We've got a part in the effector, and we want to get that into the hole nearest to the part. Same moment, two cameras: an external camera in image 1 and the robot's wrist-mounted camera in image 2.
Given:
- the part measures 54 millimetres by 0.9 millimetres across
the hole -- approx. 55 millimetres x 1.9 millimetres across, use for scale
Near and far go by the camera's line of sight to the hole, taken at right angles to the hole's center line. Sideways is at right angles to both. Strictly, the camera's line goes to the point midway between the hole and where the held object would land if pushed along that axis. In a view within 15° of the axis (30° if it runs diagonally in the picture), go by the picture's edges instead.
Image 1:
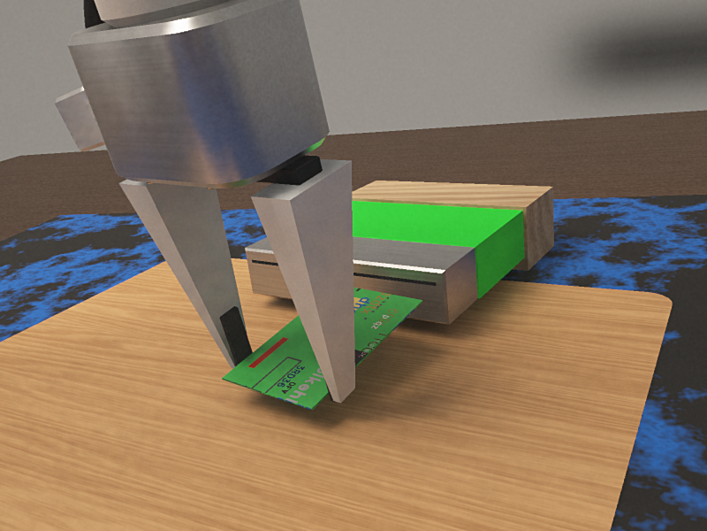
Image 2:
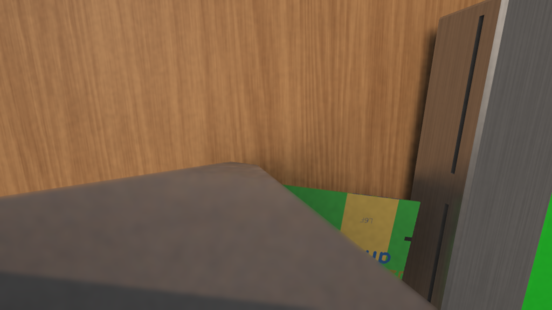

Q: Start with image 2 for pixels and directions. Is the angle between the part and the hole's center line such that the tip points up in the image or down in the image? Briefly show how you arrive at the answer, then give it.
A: Tip at [405, 264]
10 mm back along its center line: [380, 261]
If it were straight, that would be at [382, 265]
The difference has a component of 4.0 px up in the image
At about 2.67 px/mm, that's 4.0 / 2.67 = 1.5 mm
Its tail end leans asin(1.5 / 10) = 9° that way, so its tip points down in the image
=> down
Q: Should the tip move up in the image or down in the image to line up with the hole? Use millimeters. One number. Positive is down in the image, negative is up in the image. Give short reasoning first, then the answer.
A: Tip at [405, 264], hole at [434, 268]
Gap along the axis ≈ 10.8 mm
Pushed straight in, it lands at [428, 263]
Its miss has a component of 5.7 px up in the image
Scale that way ≈ 2.69 px/mm
Offset = 5.7 / 2.69 = 2.1 mm
=> 2.1
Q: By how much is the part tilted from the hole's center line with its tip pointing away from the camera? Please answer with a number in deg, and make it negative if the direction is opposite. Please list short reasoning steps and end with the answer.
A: If it were straight, the part would be seen about 57° from end-on
It's seen about 62° from end-on
Its tail end leans 62 - 57 = 5° away from the camera, so its tip points toward the camera
=> -5
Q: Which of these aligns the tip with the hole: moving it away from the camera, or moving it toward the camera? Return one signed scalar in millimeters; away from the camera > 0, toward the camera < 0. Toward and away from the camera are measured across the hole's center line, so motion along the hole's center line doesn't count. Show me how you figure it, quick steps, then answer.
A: Image 2: tip at [405, 264], hole at [434, 268]
Image 1: tip at [377, 292], hole at [388, 278]
Let g be the gap along the axis, d the offset away from image 2's camera, and s the offset downward in image 2
s ≈ -2.1 mm
In image 2 it looks 10.2 mm out along the axis: 0.79 g + 0.61 d + 0.01 s = 10.2
In image 1 it looks 2.7 mm across the axis (down is positive): 1.0 d + 0.03 s = 2.7
Solving: g = 10.8 mm, d = 2.8 mm
=> -2.8
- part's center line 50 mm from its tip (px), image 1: [316, 346]
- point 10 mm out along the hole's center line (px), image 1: [378, 285]
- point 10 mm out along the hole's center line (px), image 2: [412, 269]
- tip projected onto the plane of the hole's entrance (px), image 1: [388, 284]
